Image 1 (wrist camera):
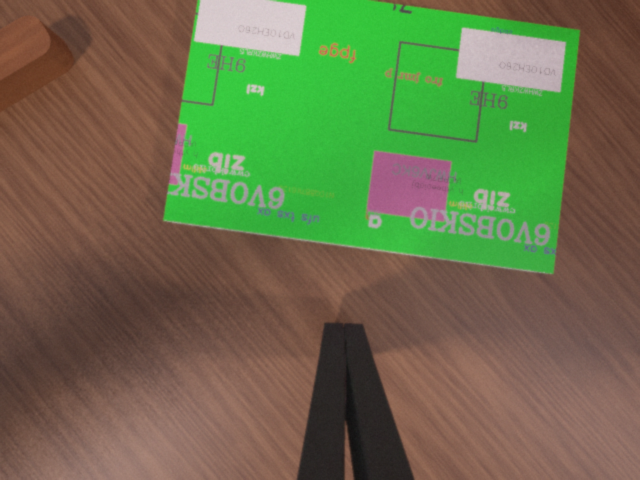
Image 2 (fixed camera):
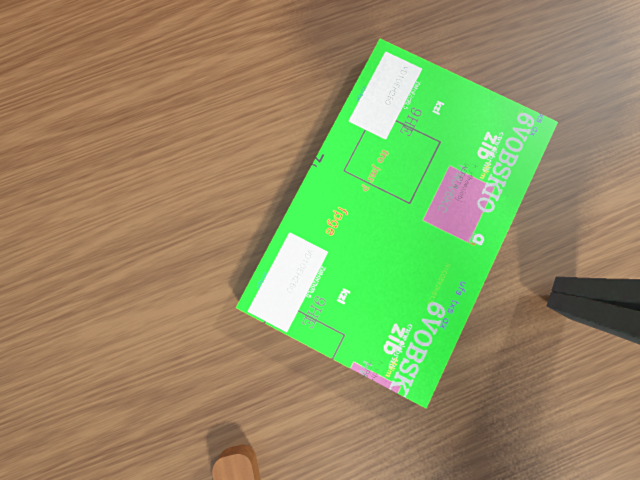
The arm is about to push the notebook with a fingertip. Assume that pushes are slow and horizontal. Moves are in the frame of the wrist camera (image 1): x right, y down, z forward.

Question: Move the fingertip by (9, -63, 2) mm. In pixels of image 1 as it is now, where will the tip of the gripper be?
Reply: (364, 189)

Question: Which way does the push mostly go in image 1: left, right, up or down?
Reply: up

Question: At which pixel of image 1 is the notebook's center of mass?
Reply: (372, 130)

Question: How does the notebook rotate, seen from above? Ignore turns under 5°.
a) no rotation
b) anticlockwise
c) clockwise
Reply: a
